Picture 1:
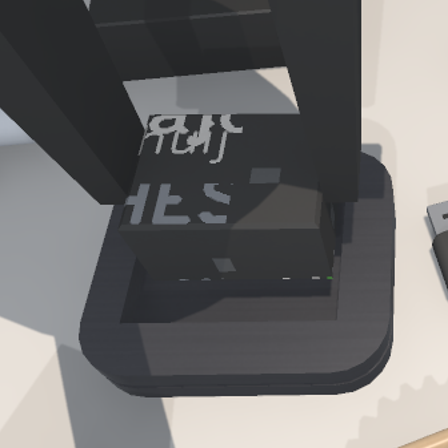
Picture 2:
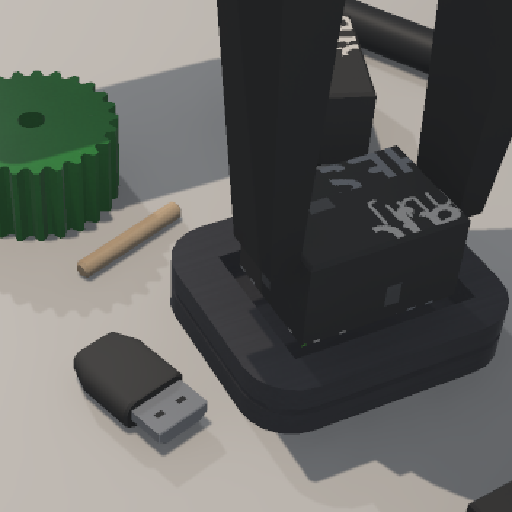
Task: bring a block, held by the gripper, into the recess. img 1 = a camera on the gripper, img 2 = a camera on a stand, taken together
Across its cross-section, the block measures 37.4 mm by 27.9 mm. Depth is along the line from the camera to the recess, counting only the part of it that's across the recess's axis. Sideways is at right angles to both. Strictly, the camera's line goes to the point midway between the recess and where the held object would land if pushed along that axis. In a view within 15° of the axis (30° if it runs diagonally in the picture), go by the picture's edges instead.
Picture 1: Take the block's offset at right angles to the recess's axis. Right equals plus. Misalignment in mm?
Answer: 4 mm
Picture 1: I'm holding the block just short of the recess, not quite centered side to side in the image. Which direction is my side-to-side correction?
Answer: Leftward.
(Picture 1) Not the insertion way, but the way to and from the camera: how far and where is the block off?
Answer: 2 mm too far from the camera
